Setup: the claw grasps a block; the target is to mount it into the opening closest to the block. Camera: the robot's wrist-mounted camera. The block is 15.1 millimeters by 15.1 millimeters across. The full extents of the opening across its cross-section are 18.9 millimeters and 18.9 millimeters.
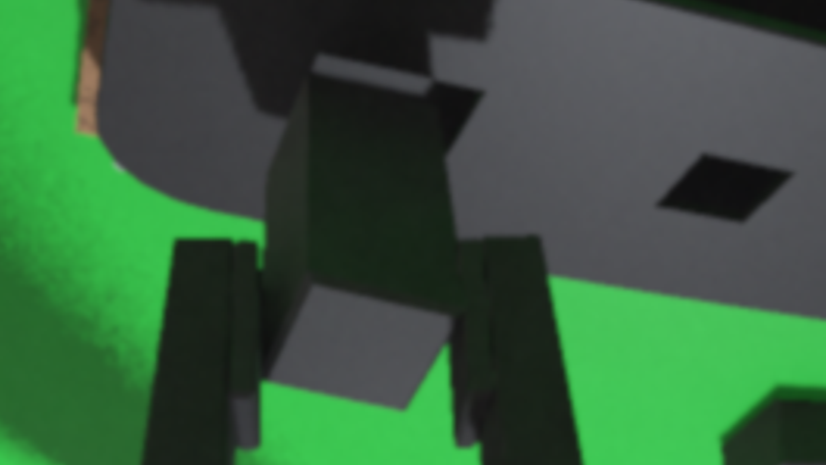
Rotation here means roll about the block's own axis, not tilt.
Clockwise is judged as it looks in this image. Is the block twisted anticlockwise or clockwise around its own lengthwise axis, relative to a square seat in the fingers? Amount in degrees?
clockwise, 19°

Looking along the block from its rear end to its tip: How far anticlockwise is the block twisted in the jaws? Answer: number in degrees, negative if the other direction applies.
-19

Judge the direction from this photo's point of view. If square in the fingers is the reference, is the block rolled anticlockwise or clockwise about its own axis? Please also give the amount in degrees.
clockwise, 19°
